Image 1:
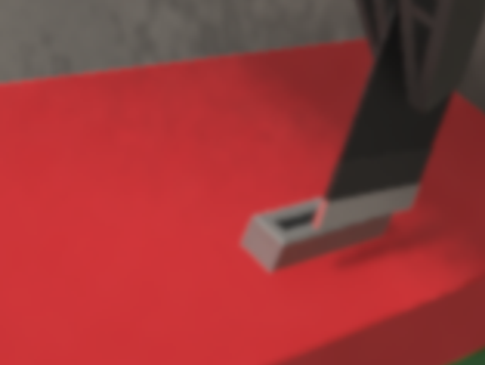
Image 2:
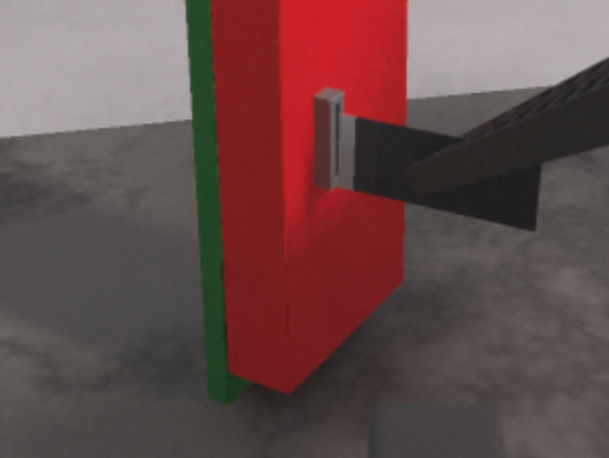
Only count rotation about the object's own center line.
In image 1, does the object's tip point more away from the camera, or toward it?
away

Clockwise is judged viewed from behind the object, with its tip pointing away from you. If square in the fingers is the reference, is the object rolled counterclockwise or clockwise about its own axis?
clockwise

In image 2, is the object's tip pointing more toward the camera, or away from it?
away

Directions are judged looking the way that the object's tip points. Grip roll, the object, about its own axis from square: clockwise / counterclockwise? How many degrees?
clockwise, 4 deg
